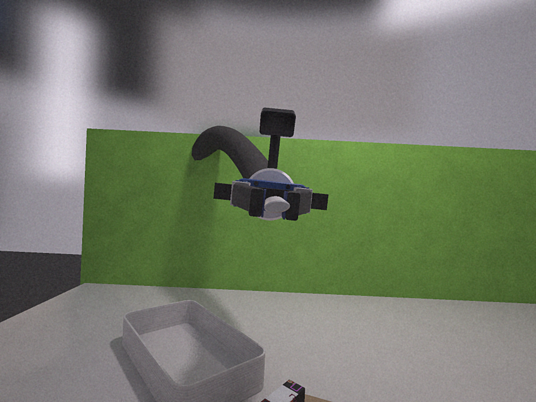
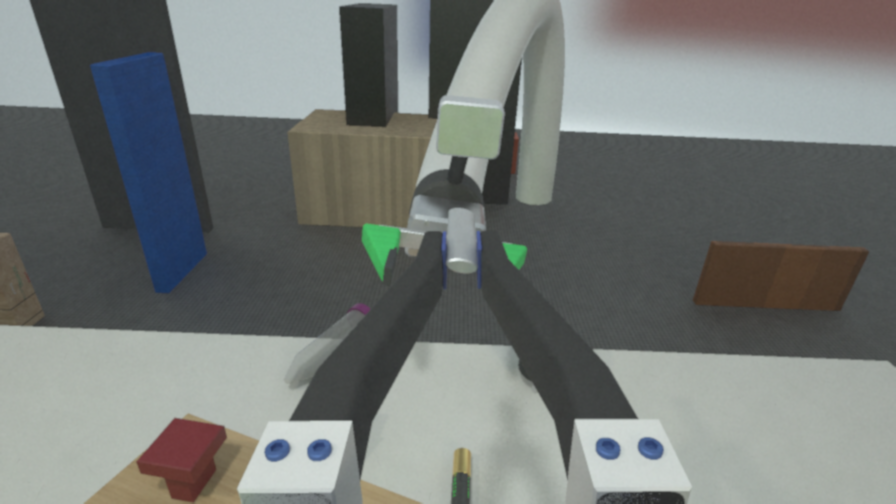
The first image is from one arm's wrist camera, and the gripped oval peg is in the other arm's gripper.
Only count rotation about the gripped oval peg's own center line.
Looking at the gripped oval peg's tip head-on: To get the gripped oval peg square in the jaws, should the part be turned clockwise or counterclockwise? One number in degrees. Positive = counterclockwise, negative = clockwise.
-11
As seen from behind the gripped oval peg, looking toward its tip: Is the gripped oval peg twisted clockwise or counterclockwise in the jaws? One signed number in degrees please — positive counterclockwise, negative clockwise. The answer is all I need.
-11
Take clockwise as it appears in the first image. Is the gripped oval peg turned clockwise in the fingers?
No
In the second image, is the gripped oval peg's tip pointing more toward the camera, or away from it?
Away
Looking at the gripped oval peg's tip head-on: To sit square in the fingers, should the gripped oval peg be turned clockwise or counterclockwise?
Clockwise
